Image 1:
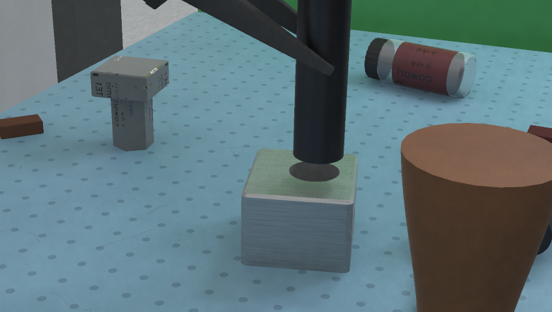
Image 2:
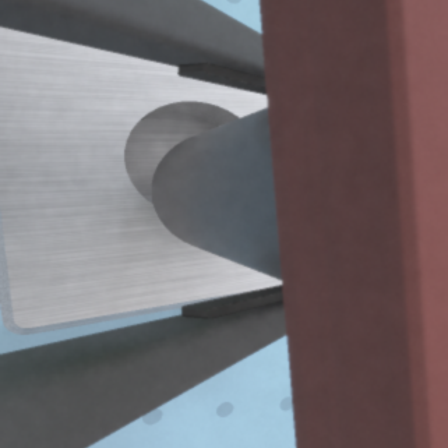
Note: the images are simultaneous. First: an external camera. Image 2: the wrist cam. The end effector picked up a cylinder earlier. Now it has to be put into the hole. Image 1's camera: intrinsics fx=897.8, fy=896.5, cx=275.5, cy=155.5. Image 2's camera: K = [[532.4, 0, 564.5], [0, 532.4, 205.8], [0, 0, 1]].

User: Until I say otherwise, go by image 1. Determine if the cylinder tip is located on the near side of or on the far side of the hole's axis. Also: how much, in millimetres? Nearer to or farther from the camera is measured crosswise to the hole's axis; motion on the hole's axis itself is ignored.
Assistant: 8.6 mm to the near side

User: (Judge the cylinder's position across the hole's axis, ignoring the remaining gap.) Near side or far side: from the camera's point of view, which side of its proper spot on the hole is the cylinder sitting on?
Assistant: Near side

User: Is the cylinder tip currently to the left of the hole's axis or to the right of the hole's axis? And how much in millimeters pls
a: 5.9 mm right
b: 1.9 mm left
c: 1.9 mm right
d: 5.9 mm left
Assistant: c
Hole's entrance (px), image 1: (314, 171)
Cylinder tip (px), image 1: (318, 153)
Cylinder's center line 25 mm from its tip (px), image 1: (319, 113)
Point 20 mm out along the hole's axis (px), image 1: (315, 139)
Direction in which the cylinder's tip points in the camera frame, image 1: [-0.02, 0.92, 0.39]
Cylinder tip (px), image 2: (226, 191)
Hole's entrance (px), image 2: (199, 159)
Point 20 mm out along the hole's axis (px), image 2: (216, 155)
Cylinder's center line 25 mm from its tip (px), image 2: (254, 191)
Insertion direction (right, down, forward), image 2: [-0.69, -0.02, 0.72]
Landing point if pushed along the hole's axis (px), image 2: (213, 191)
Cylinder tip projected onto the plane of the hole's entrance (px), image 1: (317, 177)

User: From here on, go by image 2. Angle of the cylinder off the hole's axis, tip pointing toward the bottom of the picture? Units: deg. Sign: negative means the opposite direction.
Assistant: 0.0
